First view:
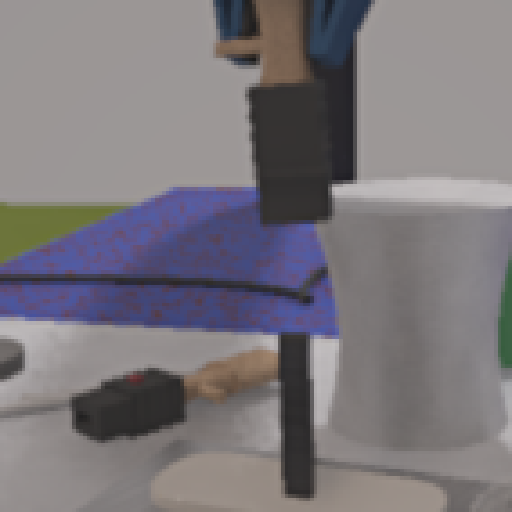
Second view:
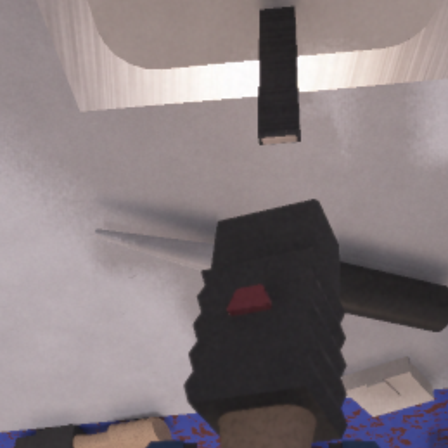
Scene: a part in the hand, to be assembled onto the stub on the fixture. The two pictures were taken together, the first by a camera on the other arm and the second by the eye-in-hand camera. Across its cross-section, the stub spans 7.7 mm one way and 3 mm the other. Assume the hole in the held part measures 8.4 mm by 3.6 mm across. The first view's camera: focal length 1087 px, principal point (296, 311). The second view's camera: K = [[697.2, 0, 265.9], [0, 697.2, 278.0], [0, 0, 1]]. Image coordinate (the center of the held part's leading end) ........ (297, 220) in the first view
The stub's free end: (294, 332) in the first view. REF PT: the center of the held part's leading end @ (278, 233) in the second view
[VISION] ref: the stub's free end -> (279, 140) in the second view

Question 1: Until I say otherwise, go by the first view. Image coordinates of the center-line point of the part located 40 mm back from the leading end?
(283, 45)
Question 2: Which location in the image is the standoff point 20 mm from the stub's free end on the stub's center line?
(291, 250)
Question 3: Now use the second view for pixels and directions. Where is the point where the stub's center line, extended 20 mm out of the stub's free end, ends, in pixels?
(280, 220)
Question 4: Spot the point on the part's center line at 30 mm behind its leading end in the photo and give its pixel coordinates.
(268, 408)
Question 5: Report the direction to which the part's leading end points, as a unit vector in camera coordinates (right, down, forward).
[0.06, -0.78, 0.62]
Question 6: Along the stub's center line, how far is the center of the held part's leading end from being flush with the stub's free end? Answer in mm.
26.5 mm
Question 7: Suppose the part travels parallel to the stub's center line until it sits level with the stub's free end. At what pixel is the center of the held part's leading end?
(277, 123)
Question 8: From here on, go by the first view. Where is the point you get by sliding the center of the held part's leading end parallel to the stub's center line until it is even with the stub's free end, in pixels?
(300, 328)
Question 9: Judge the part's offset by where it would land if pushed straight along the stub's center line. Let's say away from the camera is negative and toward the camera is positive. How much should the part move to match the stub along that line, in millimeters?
+3.5 mm
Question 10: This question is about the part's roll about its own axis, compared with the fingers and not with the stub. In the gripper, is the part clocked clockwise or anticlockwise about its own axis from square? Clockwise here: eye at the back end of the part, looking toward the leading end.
Anticlockwise
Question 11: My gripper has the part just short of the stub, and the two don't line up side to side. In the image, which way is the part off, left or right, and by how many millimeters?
Right, 1.7 mm
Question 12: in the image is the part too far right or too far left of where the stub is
too far right
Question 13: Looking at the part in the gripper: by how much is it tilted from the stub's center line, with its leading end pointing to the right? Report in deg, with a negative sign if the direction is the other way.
3
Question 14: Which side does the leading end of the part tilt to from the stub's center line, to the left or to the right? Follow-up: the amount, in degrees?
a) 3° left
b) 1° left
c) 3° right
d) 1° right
c
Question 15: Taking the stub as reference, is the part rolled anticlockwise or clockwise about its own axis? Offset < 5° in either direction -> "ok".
Anticlockwise
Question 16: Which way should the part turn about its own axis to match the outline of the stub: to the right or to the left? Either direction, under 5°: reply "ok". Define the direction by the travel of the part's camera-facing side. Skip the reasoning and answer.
Left
